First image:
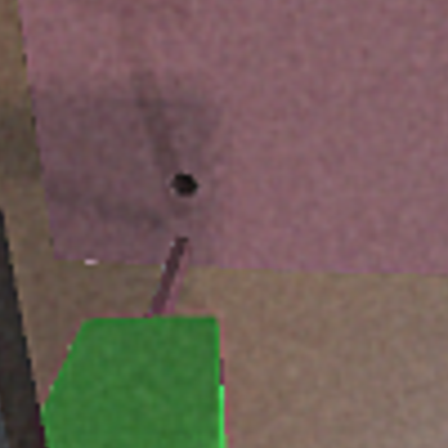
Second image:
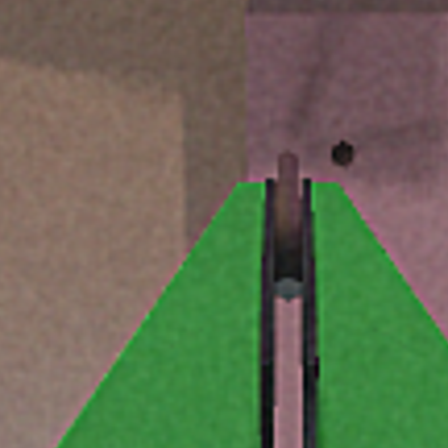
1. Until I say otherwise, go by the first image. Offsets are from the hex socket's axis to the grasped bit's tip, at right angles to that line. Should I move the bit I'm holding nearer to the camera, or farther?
I should move it nearer.
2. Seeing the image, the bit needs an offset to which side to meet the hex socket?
The left
